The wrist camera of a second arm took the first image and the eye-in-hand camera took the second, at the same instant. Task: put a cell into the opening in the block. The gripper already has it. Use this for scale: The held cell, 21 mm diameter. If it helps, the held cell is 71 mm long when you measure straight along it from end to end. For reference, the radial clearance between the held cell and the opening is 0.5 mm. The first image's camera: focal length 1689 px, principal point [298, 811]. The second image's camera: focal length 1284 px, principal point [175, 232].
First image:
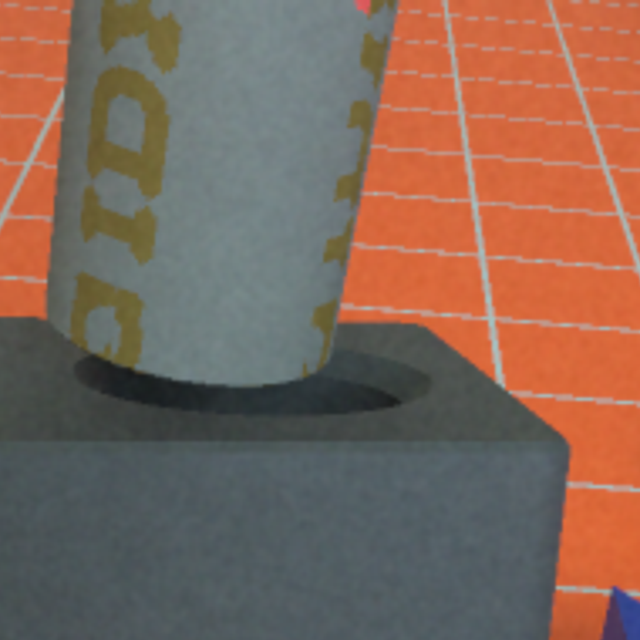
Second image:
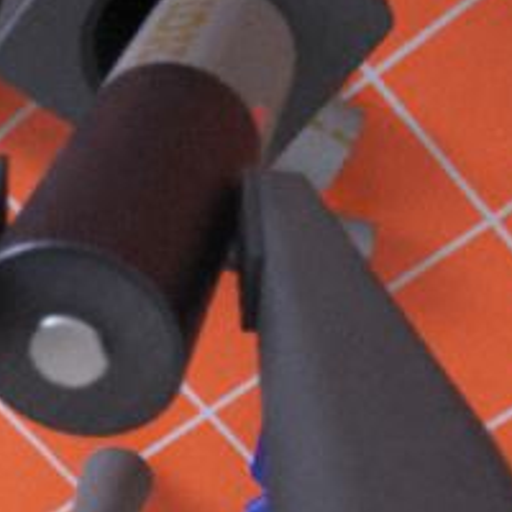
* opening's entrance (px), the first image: [252, 374]
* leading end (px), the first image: [189, 330]
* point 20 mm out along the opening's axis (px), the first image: [262, 69]
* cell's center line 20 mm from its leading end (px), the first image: [230, 39]
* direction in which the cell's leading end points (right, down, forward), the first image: [-0.17, 0.80, 0.58]
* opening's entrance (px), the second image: [173, 51]
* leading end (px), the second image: [218, 54]
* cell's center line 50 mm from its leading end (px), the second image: [126, 236]
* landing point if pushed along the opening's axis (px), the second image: [218, 47]
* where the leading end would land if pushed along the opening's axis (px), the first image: [188, 361]
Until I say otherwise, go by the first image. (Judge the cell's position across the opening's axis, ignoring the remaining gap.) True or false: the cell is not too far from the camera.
False
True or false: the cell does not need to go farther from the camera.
True
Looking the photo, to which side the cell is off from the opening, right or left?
Left
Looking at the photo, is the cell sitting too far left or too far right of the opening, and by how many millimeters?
Too far left, 4.7 mm
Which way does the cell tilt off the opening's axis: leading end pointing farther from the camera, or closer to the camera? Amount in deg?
farther, 10°
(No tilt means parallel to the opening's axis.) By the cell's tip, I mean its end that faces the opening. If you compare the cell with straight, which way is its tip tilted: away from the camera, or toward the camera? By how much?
Away from the camera, 10 degrees
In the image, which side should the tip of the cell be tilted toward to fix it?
Right
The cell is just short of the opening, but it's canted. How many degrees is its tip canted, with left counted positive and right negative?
+7°
